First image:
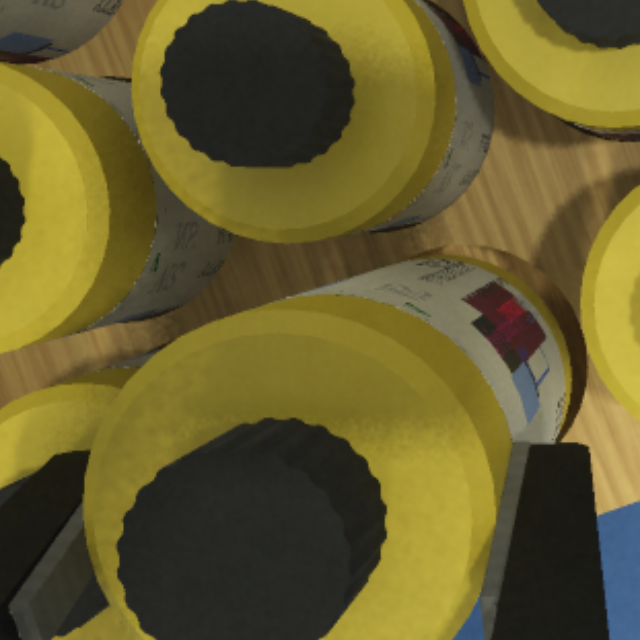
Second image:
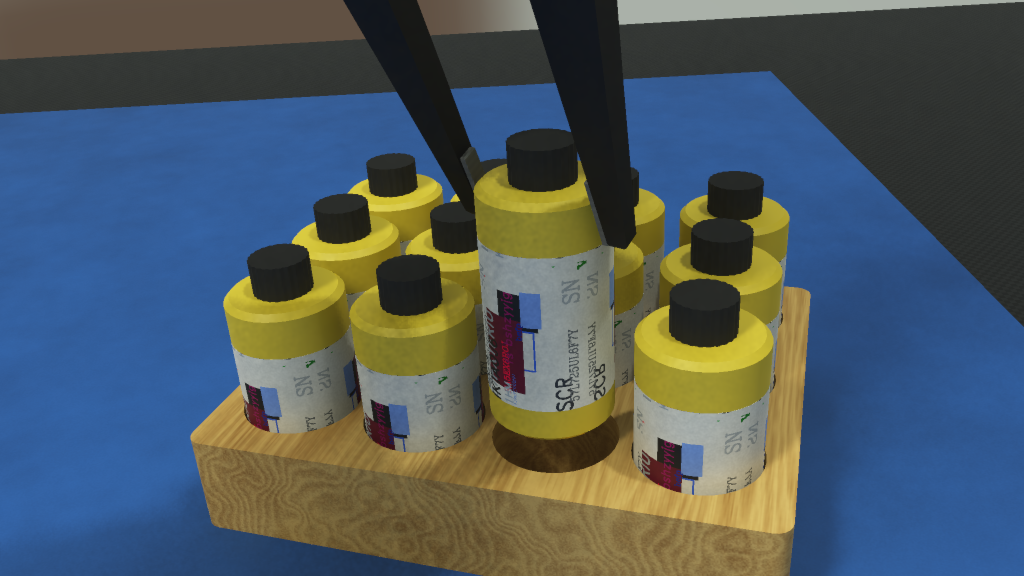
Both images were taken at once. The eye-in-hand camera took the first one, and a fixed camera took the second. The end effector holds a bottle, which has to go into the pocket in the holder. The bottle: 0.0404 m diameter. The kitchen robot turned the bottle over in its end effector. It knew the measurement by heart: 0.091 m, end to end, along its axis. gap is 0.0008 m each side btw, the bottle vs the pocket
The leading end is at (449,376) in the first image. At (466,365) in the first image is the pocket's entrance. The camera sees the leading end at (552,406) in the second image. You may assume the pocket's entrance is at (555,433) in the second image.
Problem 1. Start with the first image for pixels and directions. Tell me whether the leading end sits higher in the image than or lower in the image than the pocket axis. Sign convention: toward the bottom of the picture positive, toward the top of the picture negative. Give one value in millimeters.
0.1
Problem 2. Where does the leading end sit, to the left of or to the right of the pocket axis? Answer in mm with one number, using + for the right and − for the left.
-0.8
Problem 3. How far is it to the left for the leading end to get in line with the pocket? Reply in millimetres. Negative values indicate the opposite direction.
-0.8
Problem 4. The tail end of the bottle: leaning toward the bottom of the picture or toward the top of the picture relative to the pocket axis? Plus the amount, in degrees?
0°
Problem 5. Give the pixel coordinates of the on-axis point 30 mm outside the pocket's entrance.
(427,399)
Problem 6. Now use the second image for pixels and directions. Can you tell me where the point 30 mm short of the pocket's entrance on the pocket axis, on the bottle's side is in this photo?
(552,355)
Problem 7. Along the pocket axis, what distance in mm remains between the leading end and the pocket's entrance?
10.3 mm
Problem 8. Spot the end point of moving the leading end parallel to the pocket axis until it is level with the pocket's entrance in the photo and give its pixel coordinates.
(553,432)
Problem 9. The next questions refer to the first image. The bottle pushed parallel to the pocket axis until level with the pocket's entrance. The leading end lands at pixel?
(461,365)
